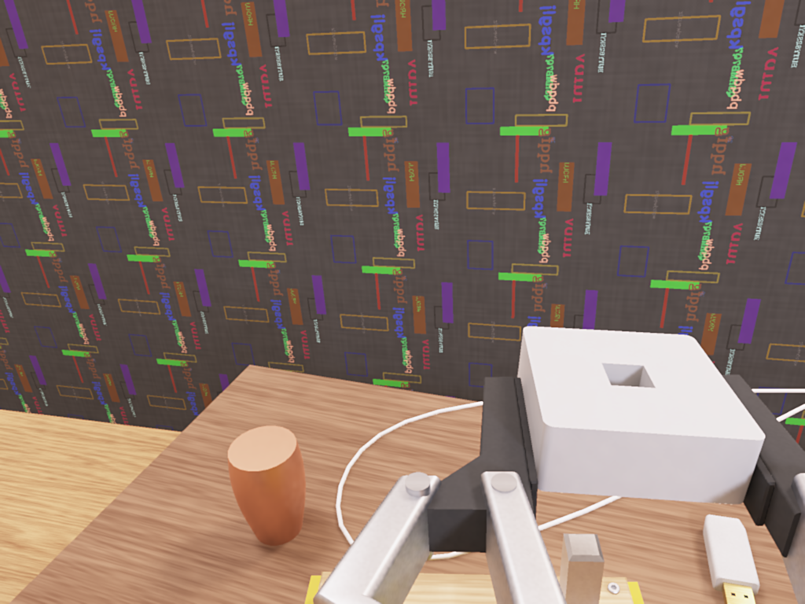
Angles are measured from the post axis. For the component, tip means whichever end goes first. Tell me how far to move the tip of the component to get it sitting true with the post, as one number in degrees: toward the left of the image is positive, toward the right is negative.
-4°
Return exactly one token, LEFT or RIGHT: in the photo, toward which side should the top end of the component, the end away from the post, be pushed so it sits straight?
LEFT
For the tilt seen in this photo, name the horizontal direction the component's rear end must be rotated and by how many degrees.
Left, 4°
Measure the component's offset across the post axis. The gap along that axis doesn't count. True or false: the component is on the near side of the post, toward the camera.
False
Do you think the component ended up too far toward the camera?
No
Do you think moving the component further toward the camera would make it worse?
No
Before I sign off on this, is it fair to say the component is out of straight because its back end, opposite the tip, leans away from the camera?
Yes
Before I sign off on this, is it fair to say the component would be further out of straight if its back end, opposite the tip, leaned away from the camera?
Yes
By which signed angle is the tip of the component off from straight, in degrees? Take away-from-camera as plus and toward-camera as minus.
-4°
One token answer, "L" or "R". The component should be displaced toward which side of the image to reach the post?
L
